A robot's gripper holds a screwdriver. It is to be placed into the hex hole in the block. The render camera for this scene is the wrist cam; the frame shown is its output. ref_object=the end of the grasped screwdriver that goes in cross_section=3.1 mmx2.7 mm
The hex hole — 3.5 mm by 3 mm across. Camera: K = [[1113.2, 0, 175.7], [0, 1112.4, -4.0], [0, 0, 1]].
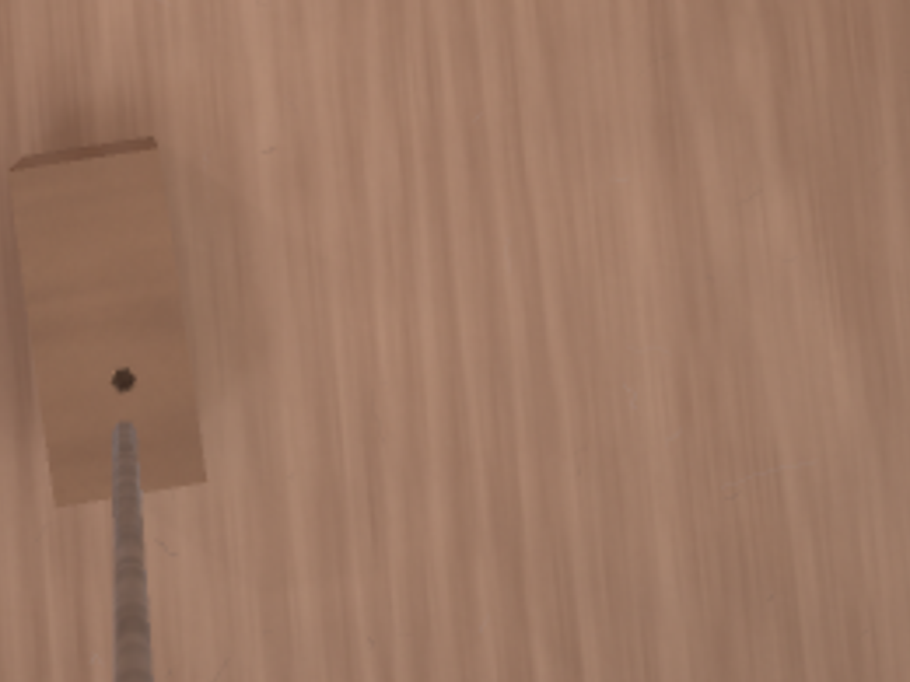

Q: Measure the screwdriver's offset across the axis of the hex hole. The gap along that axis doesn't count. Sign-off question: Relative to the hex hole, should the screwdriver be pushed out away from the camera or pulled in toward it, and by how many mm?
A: Out away from the camera, 1 mm
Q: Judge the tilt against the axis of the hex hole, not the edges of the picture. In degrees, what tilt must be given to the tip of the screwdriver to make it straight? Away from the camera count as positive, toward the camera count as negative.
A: +3°
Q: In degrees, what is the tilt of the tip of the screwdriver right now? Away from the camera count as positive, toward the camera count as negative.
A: -3°
